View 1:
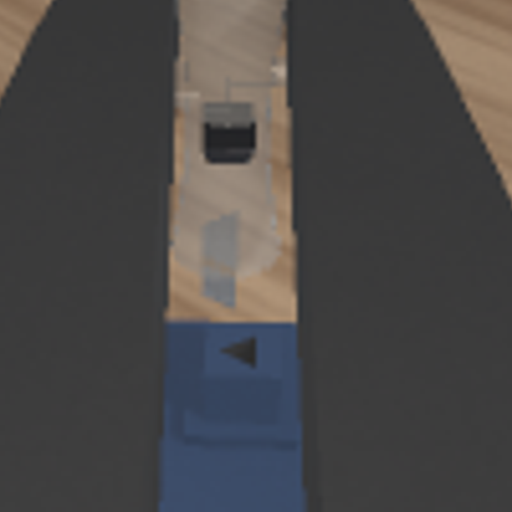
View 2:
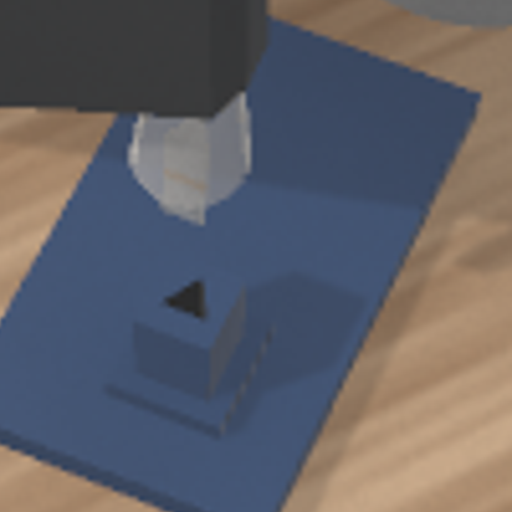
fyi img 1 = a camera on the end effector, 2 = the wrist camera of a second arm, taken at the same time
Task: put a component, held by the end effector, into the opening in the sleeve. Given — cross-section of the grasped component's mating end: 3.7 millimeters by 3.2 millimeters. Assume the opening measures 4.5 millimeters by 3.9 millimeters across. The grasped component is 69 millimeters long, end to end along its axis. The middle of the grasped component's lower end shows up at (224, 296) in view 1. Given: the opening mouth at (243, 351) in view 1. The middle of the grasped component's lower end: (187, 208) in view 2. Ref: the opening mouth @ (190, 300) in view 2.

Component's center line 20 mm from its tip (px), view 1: (227, 148)
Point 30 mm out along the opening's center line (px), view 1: (245, 145)
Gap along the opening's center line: 10.0 mm
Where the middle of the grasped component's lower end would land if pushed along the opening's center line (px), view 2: (187, 278)
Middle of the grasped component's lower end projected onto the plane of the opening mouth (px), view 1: (224, 358)
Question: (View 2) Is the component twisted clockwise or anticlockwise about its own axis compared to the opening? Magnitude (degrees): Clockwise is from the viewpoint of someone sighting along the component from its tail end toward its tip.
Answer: Unclear from this view: somewhere between 13 deg clockwise and 19 deg anticlockwise. A closer look or another angle would help.
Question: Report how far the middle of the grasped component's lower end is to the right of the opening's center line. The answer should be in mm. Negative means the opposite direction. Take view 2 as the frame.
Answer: -0.3
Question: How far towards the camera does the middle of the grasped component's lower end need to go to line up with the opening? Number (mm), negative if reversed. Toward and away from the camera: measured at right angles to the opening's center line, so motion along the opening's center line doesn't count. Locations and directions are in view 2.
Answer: 2.1
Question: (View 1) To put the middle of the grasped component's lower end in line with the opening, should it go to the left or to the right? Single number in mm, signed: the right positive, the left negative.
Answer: 1.9
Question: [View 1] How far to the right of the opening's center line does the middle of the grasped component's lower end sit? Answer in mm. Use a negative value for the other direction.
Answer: -1.9
